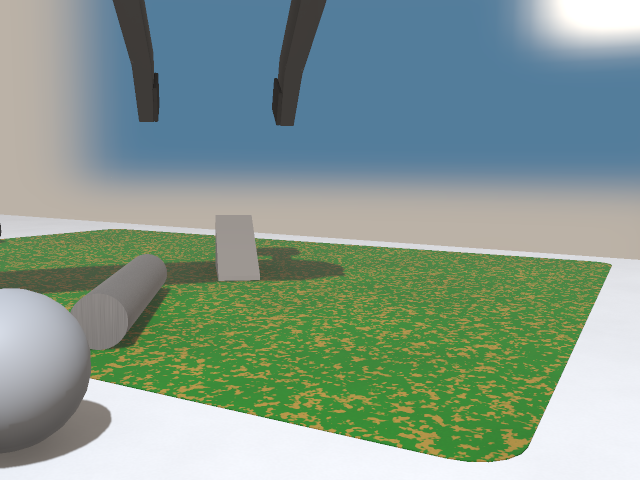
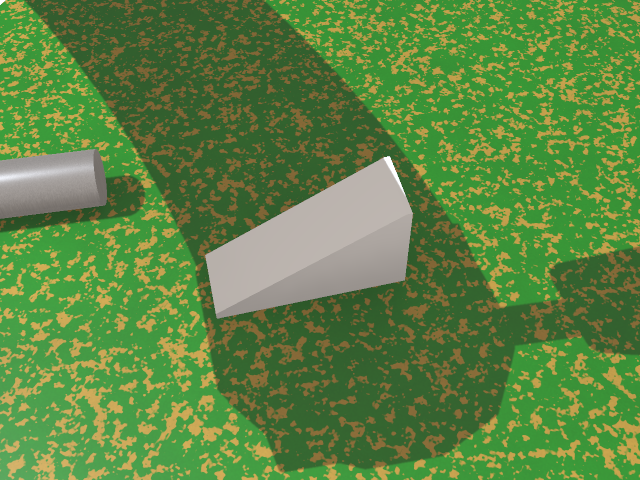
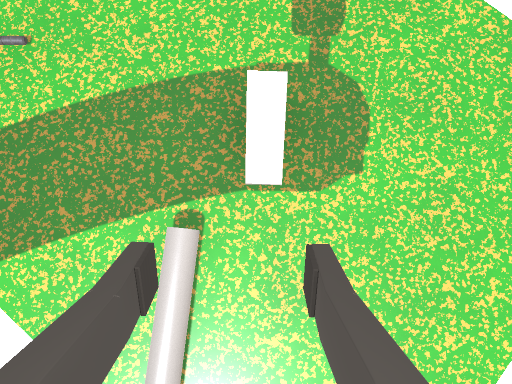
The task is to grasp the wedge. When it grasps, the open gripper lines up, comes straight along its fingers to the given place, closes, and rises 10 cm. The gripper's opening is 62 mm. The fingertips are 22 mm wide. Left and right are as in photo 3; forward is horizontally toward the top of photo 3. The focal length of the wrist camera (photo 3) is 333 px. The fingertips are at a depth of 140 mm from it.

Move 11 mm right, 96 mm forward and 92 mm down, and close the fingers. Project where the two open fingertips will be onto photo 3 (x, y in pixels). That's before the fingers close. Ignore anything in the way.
(214, 124) and (298, 125)

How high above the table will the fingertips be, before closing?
9 mm

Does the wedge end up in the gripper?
Yes.

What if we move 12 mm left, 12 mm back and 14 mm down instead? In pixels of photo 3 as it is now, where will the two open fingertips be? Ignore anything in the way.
(137, 289) and (273, 291)

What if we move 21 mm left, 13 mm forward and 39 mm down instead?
(139, 235) and (254, 237)
